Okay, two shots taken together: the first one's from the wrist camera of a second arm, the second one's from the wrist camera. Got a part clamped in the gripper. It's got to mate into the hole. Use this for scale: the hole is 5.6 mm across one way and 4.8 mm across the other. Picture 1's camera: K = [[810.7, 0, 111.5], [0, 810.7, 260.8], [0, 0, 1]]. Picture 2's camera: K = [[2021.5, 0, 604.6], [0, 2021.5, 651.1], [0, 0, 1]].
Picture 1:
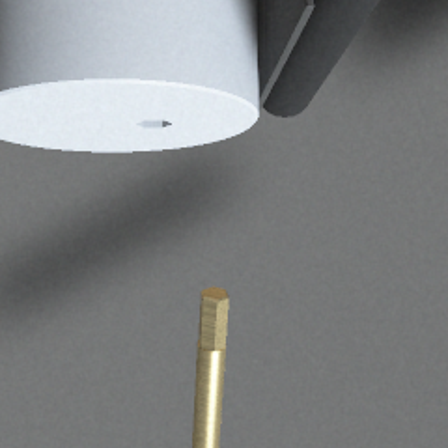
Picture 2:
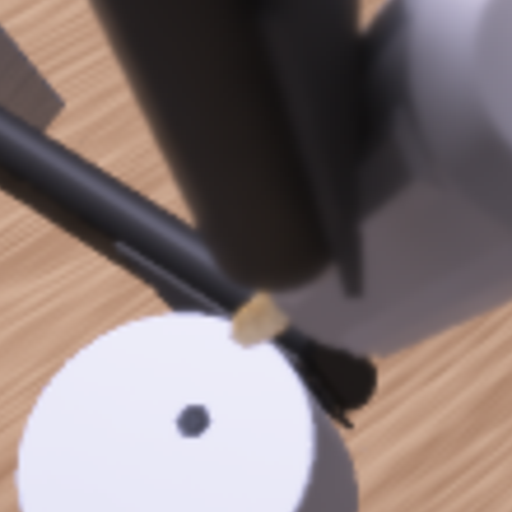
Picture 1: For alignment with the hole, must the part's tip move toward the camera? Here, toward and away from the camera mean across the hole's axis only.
yes
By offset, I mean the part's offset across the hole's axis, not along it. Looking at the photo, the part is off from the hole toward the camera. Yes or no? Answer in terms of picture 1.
No
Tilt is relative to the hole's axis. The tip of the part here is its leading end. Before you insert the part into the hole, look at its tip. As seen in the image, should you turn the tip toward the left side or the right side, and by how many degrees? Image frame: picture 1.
The left side, 2 degrees
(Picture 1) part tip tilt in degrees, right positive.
2
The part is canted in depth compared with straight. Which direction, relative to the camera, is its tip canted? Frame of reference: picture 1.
Toward the camera
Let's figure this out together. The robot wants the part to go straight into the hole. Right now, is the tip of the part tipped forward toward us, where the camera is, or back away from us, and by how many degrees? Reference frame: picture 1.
Forward toward us, 32 degrees.
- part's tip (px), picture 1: (214, 292)
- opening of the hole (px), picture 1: (154, 124)
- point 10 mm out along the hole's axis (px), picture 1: (154, 190)
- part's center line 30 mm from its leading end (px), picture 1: (206, 435)
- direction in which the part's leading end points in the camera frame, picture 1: [-0.01, -0.88, -0.47]
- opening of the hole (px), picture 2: (193, 421)
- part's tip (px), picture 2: (246, 331)
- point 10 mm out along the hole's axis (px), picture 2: (167, 393)
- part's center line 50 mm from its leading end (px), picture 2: (307, 283)
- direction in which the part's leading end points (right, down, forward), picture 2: [-0.29, -0.05, 0.95]
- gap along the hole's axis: 25.1 mm
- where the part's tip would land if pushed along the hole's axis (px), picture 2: (304, 407)
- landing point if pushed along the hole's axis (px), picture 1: (213, 141)
